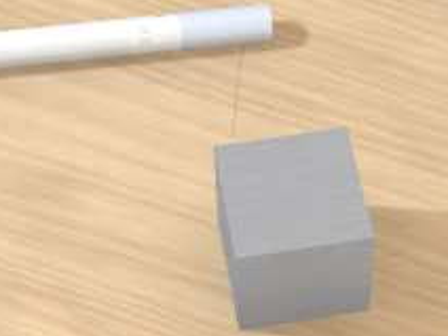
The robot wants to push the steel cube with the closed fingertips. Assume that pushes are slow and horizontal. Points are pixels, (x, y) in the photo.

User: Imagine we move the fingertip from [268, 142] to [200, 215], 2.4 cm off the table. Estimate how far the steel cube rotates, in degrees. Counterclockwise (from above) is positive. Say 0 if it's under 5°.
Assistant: 30
